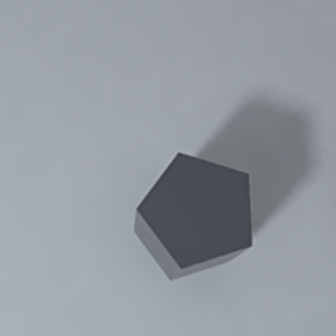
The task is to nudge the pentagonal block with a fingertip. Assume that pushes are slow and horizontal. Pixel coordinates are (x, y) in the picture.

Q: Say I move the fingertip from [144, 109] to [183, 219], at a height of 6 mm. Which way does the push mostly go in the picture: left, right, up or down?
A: down

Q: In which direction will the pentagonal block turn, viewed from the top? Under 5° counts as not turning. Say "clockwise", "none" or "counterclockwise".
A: none
